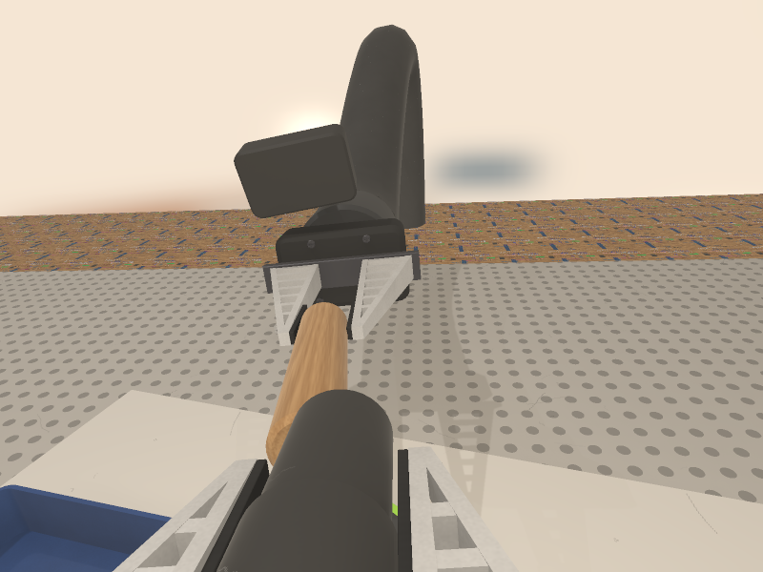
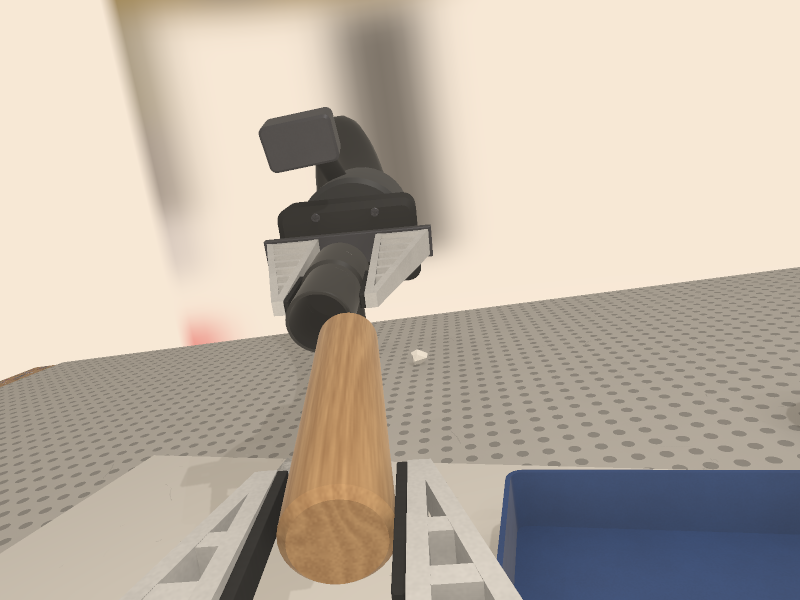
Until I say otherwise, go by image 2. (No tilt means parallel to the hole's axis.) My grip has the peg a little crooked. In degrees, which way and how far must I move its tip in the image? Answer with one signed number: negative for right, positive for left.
-4°

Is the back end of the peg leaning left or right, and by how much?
Right, 4°

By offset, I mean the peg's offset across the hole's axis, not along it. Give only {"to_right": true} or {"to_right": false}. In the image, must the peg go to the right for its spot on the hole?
{"to_right": false}

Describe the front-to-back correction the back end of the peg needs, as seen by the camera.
Leaning away from the camera

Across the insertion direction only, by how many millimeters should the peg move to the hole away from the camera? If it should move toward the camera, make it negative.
-0.8 mm

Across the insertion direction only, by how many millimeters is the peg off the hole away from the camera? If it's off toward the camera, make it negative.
+0.8 mm

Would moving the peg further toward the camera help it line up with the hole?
Yes
